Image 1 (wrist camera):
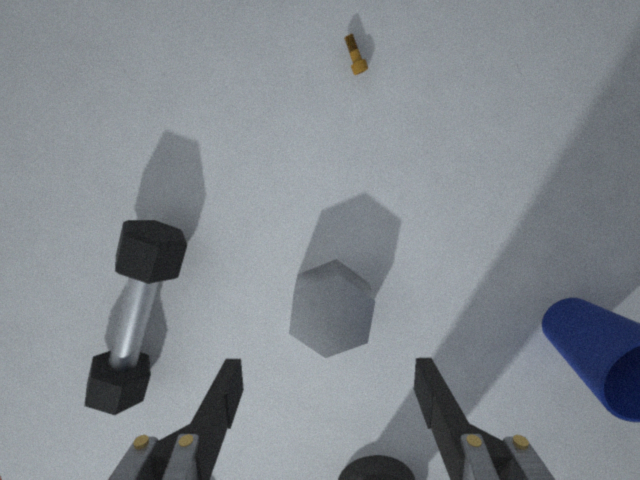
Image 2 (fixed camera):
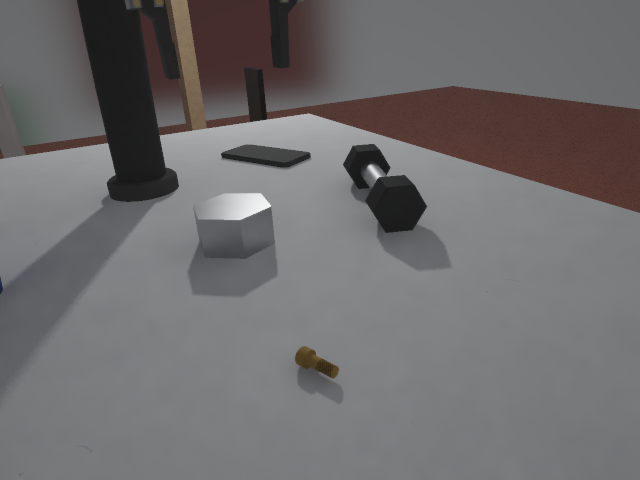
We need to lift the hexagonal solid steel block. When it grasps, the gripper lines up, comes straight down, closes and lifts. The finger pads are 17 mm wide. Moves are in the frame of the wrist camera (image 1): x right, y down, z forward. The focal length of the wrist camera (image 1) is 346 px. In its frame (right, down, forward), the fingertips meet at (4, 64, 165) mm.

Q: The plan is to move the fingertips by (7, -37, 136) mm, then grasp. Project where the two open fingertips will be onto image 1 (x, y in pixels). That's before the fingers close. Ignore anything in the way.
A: (286, 271) and (380, 270)

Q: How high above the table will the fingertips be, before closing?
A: 22 mm

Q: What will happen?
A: It slips out as the fingers close.

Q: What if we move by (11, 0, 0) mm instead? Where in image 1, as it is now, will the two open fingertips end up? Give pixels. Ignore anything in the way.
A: (264, 374) and (436, 373)

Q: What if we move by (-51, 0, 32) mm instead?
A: (166, 352) and (309, 351)

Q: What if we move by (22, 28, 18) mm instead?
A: (292, 413) and (447, 413)

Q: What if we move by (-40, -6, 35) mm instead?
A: (187, 340) and (328, 339)

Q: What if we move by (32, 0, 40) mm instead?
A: (311, 348) and (450, 347)

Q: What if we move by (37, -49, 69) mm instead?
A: (320, 263) and (442, 262)

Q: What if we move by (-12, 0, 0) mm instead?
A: (218, 374) and (389, 373)

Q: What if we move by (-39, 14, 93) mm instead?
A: (217, 344) and (327, 344)
